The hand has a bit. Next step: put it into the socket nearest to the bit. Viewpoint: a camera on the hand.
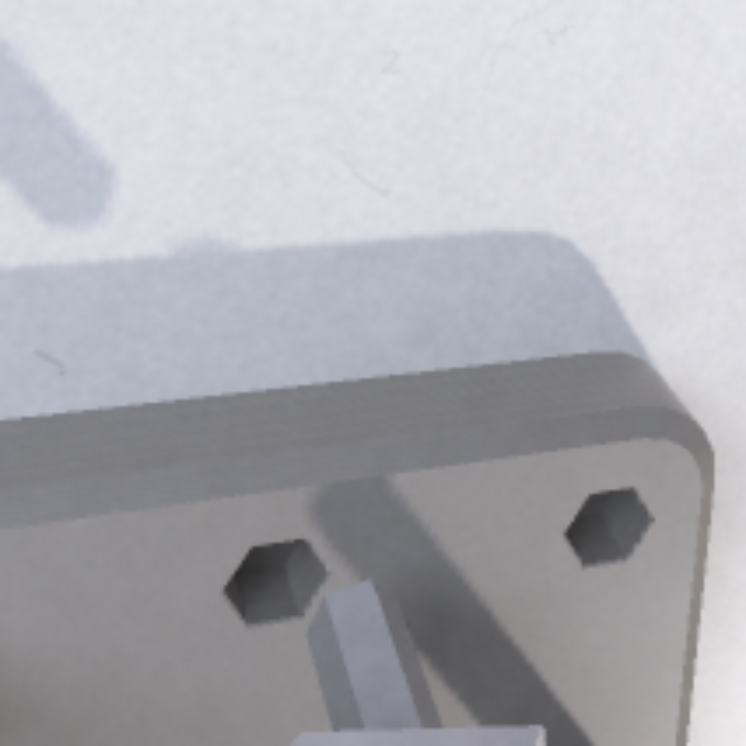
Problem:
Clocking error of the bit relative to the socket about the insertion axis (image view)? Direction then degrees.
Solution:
CCW 11 deg
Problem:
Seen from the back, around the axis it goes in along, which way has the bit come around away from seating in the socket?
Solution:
Counterclockwise
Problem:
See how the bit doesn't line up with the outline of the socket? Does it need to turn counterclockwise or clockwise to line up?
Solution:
clockwise
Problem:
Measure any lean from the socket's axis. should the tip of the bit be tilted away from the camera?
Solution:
yes
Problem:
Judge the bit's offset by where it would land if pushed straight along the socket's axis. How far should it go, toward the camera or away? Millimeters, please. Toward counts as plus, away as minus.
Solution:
-1.0 mm
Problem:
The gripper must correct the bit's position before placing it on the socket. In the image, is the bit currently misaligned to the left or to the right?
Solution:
To the right
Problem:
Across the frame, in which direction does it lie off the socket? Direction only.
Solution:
right
